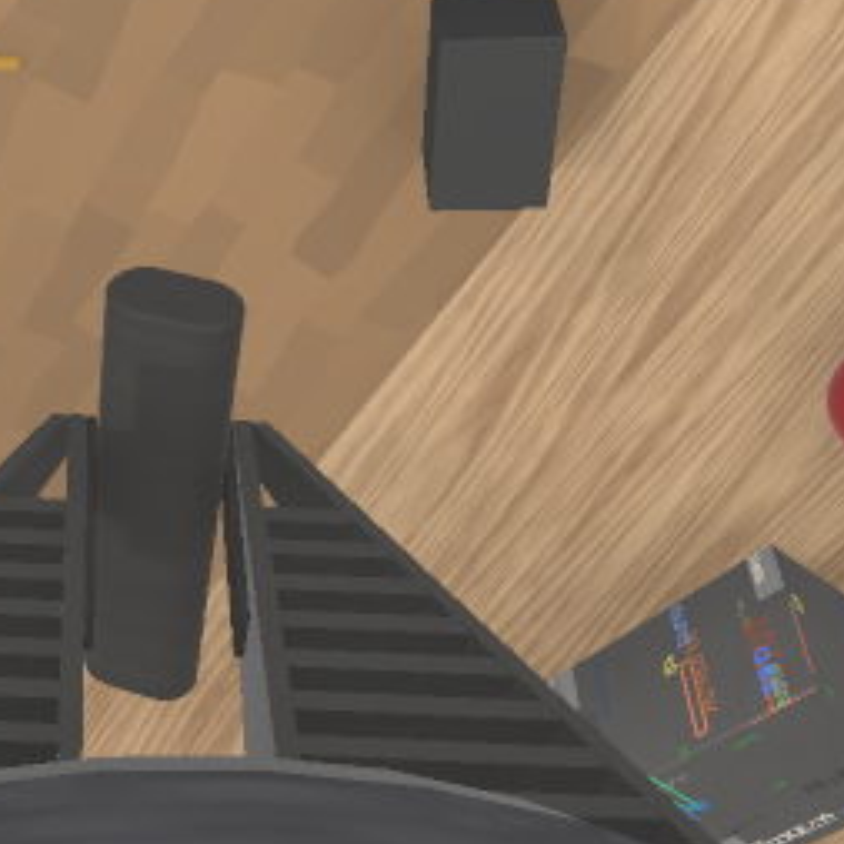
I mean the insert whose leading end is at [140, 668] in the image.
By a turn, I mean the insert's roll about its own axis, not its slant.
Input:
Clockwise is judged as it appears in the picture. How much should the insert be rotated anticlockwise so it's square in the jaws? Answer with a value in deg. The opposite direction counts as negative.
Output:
19
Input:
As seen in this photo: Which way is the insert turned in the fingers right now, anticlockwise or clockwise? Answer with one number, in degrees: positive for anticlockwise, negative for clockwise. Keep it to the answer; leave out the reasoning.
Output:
-19
